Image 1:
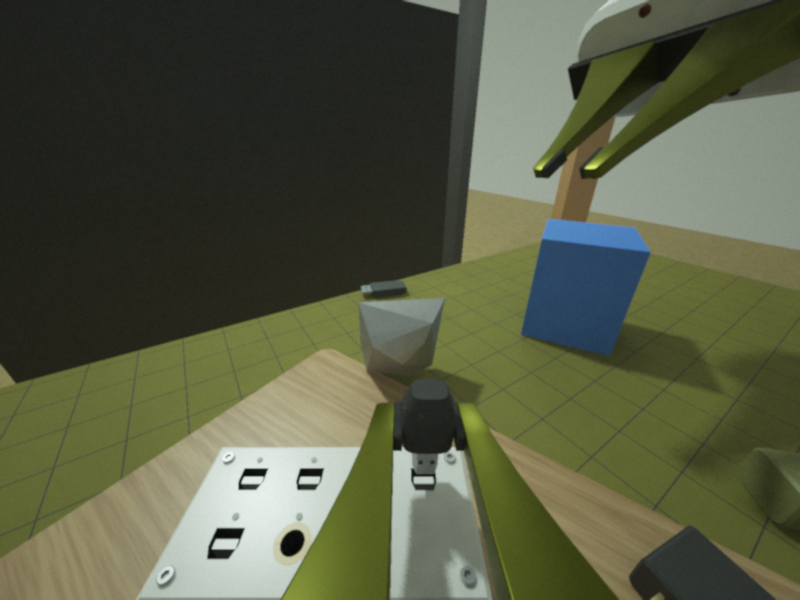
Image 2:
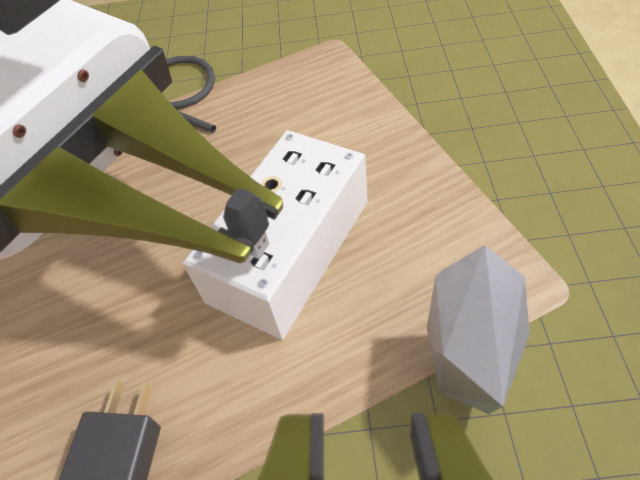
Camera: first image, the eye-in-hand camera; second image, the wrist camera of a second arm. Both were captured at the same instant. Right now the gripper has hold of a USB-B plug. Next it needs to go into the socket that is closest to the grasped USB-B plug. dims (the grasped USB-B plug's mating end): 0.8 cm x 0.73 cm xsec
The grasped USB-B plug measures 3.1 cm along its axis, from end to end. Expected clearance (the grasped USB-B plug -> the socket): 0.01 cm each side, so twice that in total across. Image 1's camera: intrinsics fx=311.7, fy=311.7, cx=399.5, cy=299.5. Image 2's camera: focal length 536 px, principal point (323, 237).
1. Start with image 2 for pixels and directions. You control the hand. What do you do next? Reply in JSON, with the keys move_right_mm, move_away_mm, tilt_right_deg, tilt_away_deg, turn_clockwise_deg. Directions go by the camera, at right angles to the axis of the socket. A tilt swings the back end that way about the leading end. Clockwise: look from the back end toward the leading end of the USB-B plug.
{"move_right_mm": 0.1, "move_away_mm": -0.1, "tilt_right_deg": 0, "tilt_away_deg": 0, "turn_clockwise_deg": 0}
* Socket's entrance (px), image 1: (423, 478)
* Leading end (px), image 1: (424, 463)
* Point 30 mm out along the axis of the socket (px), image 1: (427, 413)
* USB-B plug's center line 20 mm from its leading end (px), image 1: (427, 418)
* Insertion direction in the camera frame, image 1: [0.00, 0.88, 0.47]
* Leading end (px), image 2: (257, 248)
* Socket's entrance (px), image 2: (261, 260)
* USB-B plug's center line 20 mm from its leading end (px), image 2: (246, 218)
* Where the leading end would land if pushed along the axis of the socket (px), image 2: (260, 259)
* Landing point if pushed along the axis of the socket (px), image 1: (423, 479)
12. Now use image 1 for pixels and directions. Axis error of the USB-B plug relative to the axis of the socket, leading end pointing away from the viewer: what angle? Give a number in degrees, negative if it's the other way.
0.0
